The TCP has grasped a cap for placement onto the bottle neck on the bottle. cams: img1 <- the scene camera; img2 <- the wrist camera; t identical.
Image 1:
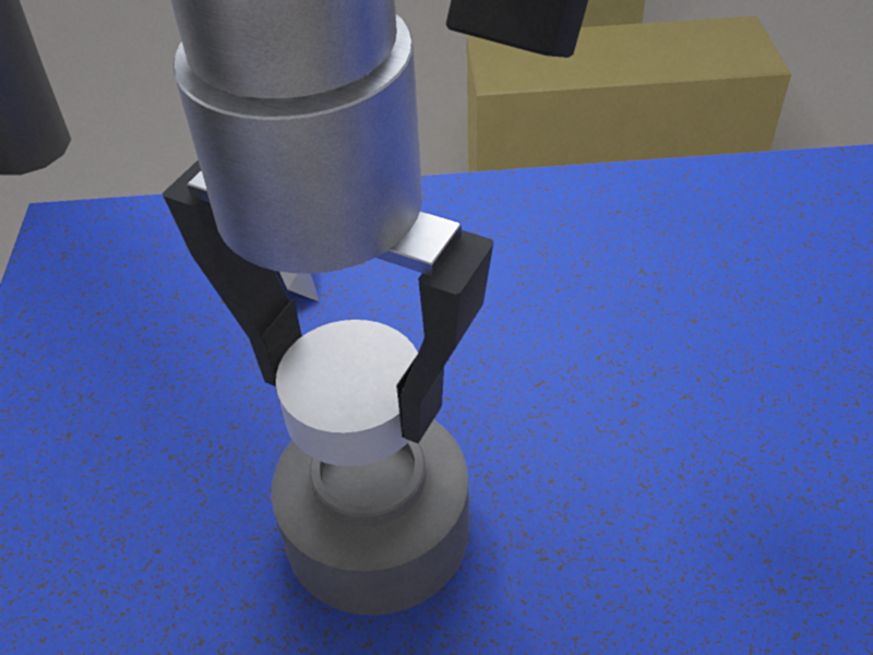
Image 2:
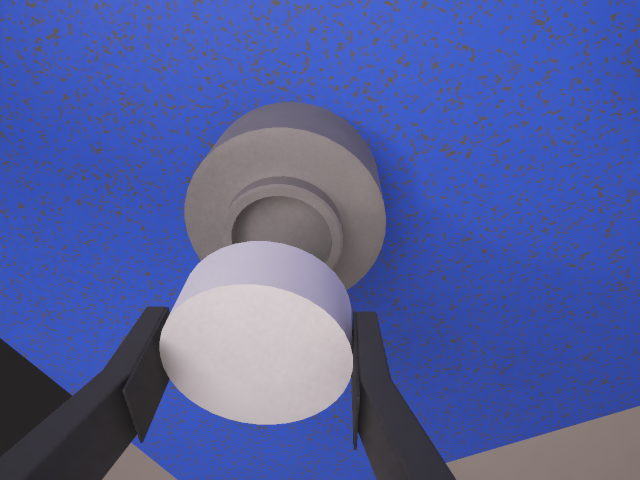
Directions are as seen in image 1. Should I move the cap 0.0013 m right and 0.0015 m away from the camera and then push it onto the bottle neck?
Yes. It's already straight, so go ahead.
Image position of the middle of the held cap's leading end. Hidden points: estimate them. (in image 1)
(354, 408)
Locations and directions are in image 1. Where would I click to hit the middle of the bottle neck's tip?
(367, 464)
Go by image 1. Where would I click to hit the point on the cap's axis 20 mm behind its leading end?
(349, 377)
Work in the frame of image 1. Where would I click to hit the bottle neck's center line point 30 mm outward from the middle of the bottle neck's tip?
(360, 424)
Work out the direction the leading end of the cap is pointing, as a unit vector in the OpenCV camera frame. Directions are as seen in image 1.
[0.04, 0.67, 0.74]
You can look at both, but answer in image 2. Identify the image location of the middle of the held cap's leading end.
(267, 312)
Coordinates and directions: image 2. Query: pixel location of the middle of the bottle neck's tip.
(281, 241)
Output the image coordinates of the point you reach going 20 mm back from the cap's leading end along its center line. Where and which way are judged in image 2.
(257, 355)
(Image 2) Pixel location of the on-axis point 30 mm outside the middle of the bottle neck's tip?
(272, 283)
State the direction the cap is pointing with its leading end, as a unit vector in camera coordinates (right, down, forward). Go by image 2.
[0.04, -0.51, 0.86]
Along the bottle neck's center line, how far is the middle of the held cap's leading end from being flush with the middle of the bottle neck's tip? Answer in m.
0.0439 m
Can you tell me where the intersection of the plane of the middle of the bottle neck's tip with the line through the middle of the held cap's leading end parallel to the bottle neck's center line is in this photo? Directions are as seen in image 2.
(281, 245)
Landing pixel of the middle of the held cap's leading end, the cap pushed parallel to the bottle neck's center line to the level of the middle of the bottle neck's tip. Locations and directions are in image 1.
(364, 468)
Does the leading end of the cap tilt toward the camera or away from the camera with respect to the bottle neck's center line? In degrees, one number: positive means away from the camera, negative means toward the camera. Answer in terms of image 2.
0.0
